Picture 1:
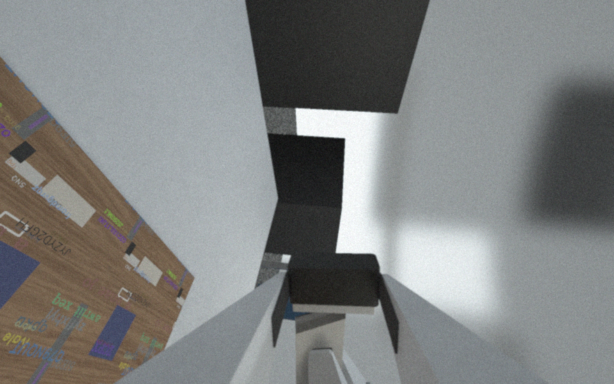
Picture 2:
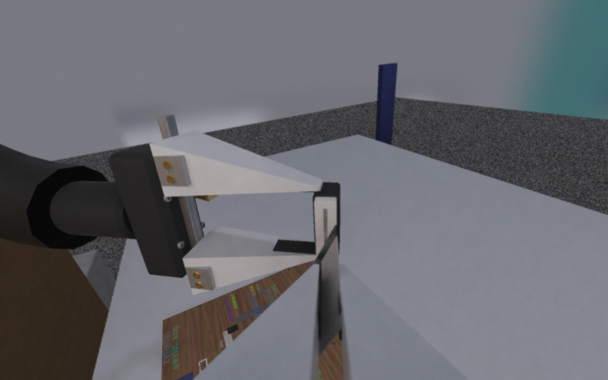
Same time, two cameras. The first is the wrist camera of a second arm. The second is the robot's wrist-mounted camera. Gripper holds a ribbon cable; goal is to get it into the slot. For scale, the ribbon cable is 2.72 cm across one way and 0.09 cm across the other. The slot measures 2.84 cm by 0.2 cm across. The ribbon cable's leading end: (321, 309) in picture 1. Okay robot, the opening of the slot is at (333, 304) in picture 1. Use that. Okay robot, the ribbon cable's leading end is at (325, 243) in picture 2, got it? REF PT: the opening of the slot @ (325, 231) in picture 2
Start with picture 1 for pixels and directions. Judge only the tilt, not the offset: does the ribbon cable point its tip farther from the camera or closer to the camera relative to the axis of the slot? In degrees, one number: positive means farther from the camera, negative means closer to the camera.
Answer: -4.8

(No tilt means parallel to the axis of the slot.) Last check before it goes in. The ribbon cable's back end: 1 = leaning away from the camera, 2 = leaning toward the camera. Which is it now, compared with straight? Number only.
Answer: 1

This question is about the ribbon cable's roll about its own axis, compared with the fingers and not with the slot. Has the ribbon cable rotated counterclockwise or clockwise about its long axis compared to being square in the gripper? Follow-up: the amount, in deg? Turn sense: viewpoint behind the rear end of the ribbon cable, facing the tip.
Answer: clockwise, 26.0 deg

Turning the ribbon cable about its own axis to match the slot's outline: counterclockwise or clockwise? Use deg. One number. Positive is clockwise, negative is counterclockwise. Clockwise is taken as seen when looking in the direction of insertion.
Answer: -26.0
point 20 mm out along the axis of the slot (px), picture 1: (333, 338)
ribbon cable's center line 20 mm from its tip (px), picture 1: (320, 340)
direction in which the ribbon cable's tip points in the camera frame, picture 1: [0.01, -0.95, -0.32]
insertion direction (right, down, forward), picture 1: [-0.03, -0.97, -0.24]
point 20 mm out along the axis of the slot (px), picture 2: (322, 254)
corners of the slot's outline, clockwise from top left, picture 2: (323, 209), (327, 209), (328, 253), (324, 252)
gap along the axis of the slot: 3.0 mm
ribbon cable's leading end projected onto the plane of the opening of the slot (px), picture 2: (325, 240)
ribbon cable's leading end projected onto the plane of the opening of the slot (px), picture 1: (321, 304)
